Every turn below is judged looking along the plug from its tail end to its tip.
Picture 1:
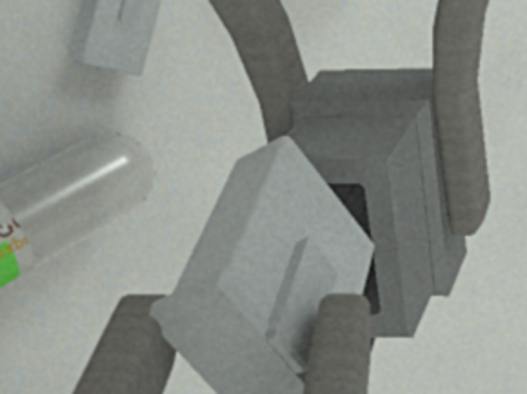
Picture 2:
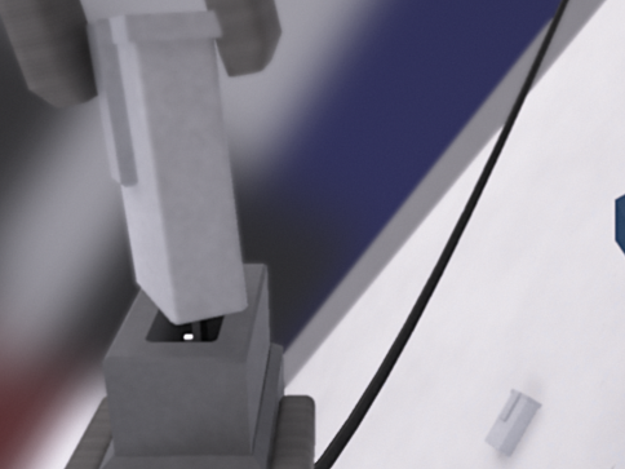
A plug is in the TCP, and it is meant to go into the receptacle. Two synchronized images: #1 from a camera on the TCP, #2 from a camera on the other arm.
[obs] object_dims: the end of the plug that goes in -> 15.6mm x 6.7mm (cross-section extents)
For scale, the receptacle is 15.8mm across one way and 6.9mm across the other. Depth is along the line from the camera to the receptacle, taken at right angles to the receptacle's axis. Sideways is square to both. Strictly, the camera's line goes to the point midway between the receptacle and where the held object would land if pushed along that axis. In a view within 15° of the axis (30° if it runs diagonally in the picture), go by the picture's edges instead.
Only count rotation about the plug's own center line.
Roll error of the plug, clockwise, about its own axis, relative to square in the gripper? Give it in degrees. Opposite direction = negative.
-33

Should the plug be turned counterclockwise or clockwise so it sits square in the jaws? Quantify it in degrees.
clockwise, 33°
